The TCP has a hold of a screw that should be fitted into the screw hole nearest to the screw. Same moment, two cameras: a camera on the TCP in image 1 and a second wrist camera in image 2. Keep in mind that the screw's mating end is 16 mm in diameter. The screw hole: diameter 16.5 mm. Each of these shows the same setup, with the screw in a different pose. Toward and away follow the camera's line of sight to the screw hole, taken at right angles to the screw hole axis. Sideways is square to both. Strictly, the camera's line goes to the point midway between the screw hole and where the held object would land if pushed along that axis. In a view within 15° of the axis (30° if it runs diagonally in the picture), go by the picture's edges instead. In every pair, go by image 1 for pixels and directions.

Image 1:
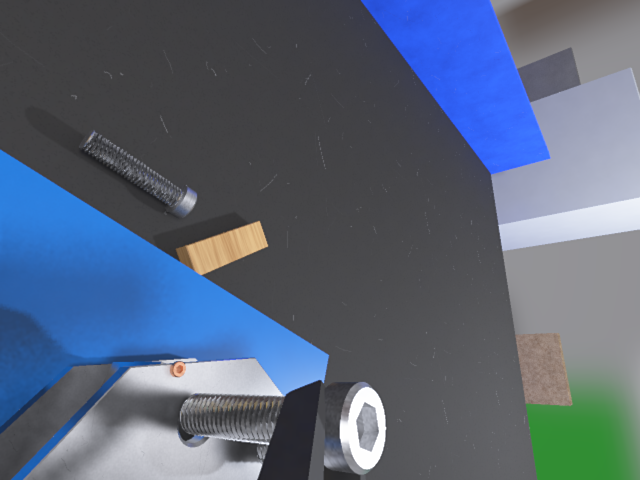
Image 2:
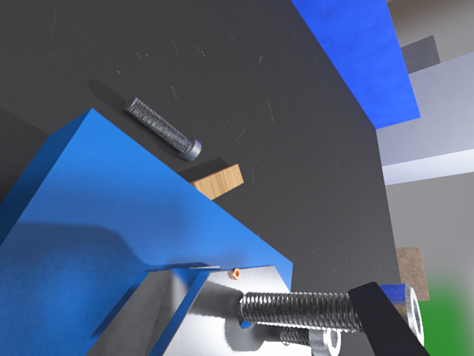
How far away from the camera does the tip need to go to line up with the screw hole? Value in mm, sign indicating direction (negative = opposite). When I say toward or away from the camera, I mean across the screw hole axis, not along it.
4.1

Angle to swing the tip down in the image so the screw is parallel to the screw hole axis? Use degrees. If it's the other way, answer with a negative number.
-1

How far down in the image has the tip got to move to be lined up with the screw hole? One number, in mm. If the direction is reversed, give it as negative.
2.9

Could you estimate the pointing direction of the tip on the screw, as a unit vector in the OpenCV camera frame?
[-0.80, 0.20, 0.56]

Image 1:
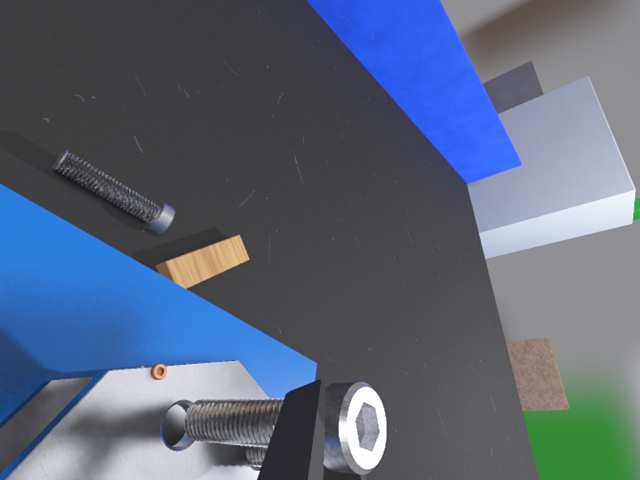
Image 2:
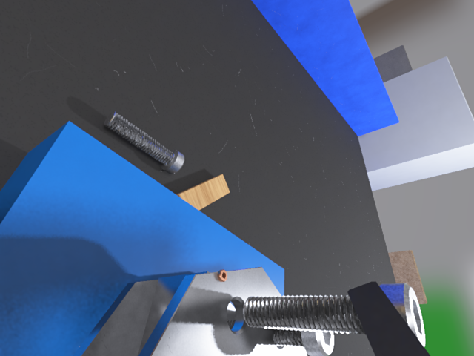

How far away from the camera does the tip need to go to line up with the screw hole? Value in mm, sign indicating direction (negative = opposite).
-3.8

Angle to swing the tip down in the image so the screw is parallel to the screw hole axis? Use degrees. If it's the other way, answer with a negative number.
3

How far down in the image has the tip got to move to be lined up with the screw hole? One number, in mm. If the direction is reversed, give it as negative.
1.7

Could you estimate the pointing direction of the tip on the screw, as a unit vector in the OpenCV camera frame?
[-0.79, 0.24, 0.57]

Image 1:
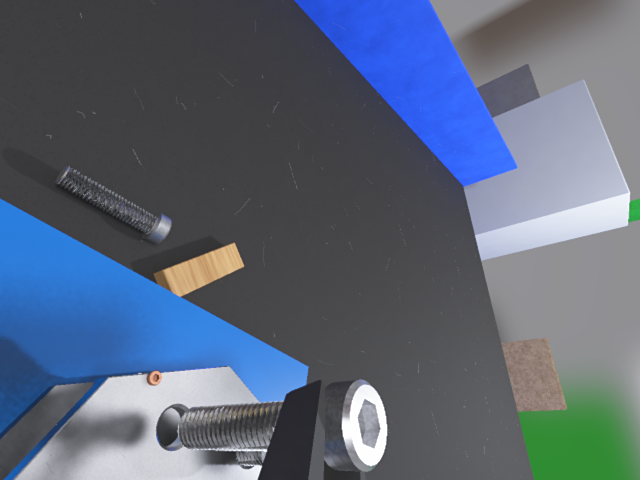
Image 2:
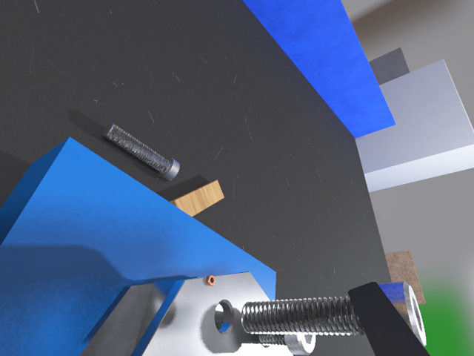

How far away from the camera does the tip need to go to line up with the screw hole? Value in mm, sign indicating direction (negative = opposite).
6.9

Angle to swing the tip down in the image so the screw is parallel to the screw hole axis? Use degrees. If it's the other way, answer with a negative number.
0

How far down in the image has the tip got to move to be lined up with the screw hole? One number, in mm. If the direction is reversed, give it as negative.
-0.5

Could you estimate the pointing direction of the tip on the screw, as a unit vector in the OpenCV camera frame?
[-0.81, 0.27, 0.52]
